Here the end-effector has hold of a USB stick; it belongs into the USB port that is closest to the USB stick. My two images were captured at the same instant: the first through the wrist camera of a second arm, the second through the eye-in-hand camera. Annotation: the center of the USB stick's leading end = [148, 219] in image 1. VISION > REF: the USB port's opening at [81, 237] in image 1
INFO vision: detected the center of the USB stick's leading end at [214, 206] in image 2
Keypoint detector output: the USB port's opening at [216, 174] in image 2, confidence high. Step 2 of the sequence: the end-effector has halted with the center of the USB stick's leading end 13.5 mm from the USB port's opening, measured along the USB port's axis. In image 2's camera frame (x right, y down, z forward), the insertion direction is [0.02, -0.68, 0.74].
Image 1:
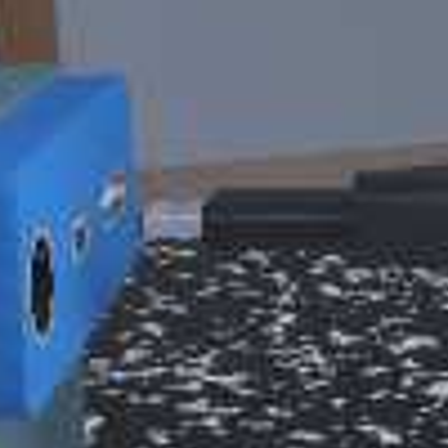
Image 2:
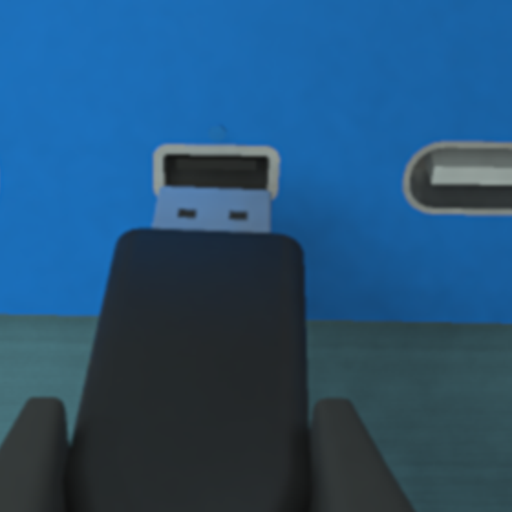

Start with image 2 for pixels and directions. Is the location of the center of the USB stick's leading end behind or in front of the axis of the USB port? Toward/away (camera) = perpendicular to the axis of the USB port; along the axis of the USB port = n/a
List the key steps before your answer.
Image 2: tip at [214, 206], USB port at [216, 174]
Image 1: tip at [148, 219], USB port at [81, 237]
Let g be the gap along the axis, d the offset away from image 2's camera, and s the offset to the right in image 2
s ≈ -0.1 mm
In image 2 it looks 3.4 mm out along the axis: 0.46 g + 0.89 d = 3.4
In image 1 it looks 13.0 mm out along the axis: 0.98 g + 0.05 d + 0.19 s = 13.0
Solving: g = 13.4 mm, d = -3.1 mm
=> In front
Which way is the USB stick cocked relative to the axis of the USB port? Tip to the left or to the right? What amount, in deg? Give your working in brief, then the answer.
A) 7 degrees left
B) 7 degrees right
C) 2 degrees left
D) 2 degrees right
Tip at [214, 206]
30 mm back along its center line: [198, 379]
If it were straight, that would be at [212, 380]
The difference has a component of 14.3 px to the left
At about 11.5 px/mm, that's 14.3 / 11.5 = 1.2 mm
Its rear end leans asin(1.2 / 30) = 2° that way, so its tip points to the right
=> D
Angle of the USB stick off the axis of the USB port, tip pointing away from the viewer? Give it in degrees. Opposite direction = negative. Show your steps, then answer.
If it were straight, the USB stick would be seen about 29° from end-on
It's seen about 29° from end-on
Its rear end leans 29 - 29 = 0°
=> 0
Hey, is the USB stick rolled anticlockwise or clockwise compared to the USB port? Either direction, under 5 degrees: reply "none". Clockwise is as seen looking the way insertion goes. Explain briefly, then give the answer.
Across its tip, its midline runs from [159, 204] to [270, 208]
Matched to the USB port, that would run from [159, 204] to [270, 208]
So it's rolled about 0°
=> none
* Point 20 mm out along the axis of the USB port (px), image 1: [182, 236]
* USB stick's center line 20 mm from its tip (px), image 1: [250, 219]
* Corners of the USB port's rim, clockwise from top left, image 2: [162, 153], [270, 155], [267, 194], [163, 192]
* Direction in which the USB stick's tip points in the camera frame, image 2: [0.06, -0.67, 0.74]
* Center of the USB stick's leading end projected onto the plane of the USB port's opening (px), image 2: [215, 148]
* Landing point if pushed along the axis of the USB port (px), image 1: [80, 220]
